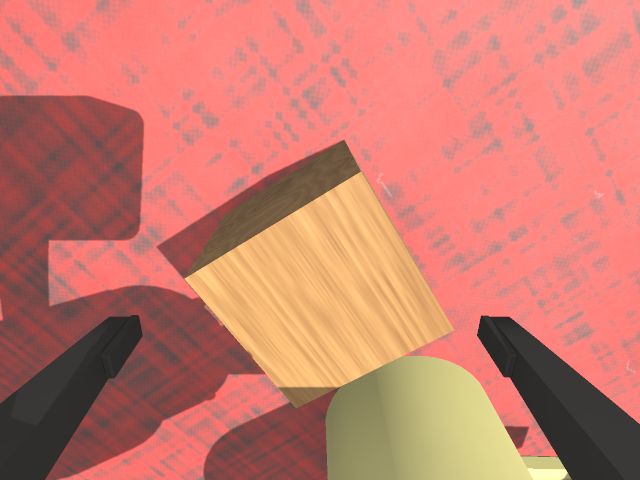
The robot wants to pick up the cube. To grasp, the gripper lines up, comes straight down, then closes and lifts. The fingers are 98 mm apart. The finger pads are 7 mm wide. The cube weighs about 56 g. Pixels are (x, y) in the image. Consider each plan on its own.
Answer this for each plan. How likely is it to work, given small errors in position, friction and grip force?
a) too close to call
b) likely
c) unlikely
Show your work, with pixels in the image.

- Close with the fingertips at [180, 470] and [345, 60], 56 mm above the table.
Way in: clear.
Between the pads: nothing. They close 11 mm short of it.
Answer: c

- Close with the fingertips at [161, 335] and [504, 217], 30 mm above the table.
Way in: clear.
The fingers overlap it by 15 mm from their tips.
Width at the pads: 46 mm
Once gripped, the pads press on it about 10° from head-on.
Weight: about 56 g
Center of mass: [322, 262], 1 mm horizontally from the middle of where it's gripped
The pads can hold that.
Answer: b
